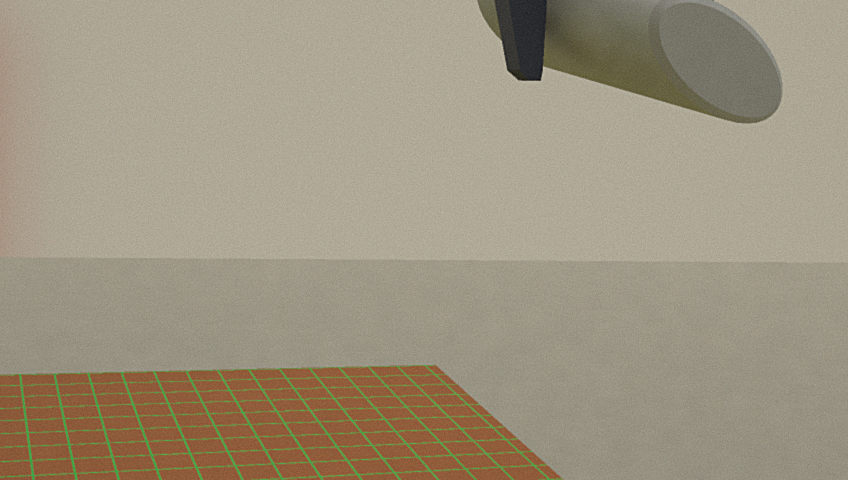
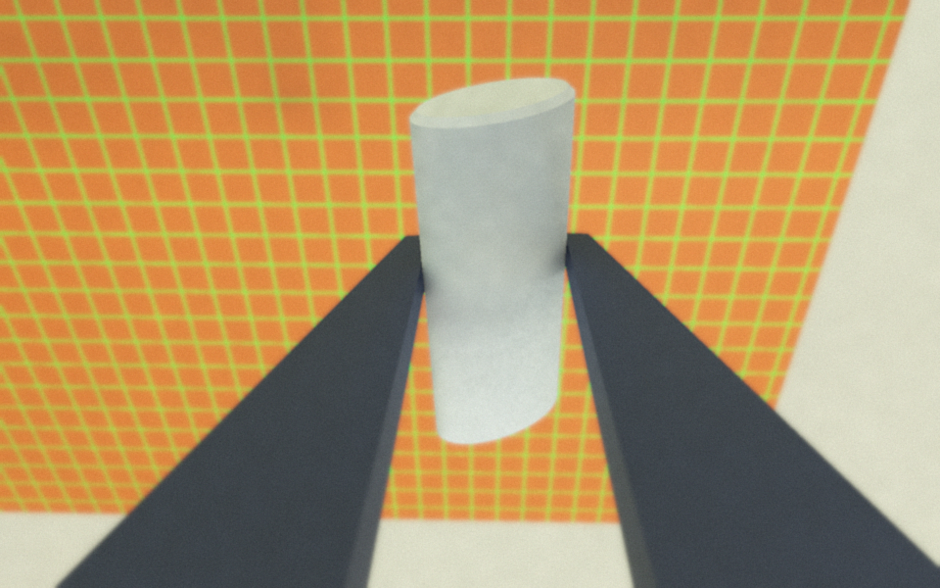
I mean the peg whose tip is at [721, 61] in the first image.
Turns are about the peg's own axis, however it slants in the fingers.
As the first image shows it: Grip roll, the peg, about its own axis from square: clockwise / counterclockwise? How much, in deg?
clockwise, 30°

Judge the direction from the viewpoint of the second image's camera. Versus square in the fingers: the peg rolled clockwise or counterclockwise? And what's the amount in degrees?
counterclockwise, 30°

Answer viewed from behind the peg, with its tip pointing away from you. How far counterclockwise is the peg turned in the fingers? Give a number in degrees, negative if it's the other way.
30
